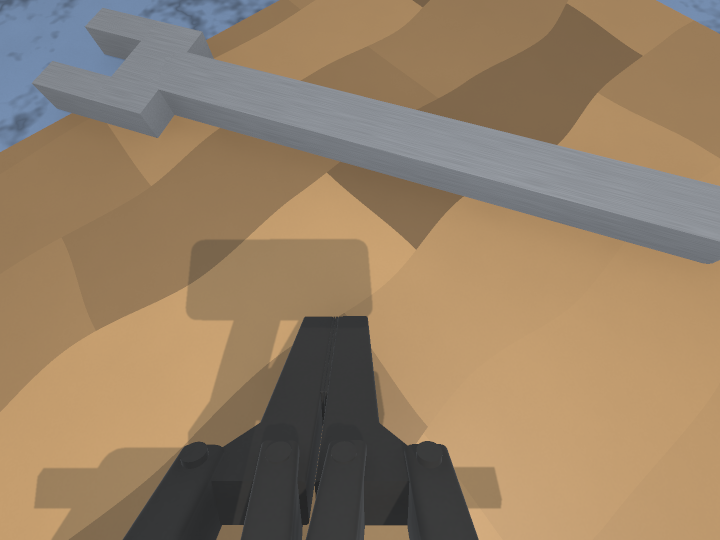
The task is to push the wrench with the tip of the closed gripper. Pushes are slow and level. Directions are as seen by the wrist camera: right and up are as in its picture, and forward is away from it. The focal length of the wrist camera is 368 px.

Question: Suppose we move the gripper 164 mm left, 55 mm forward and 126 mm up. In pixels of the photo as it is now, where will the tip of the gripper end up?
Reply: (3, 49)

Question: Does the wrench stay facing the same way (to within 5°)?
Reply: Yes
